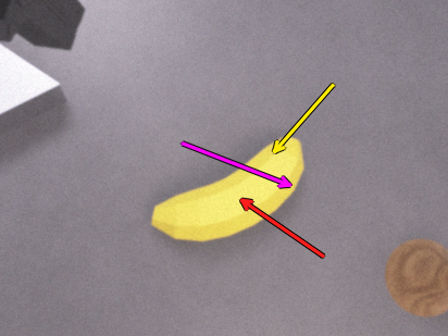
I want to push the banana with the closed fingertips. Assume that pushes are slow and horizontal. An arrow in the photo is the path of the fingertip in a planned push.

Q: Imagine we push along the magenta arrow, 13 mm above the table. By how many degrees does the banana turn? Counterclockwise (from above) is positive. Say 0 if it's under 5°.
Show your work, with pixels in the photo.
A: The push goes from [182, 143] to [289, 185].
In the photo, it goes mostly right.
The center of mass is at [236, 195].
The push's line passes above the center of mass.
Pushing right, above the center of mass, turns it clockwise.
Answer: -37
